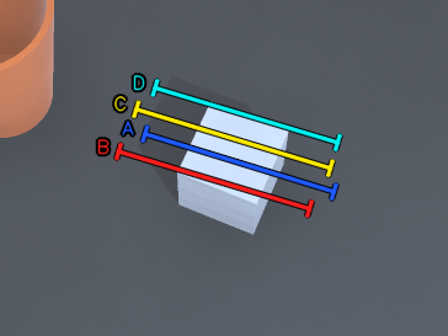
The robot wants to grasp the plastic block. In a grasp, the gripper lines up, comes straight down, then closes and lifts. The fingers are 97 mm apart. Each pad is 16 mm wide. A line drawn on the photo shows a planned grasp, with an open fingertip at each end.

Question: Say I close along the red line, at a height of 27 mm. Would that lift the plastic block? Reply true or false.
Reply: true
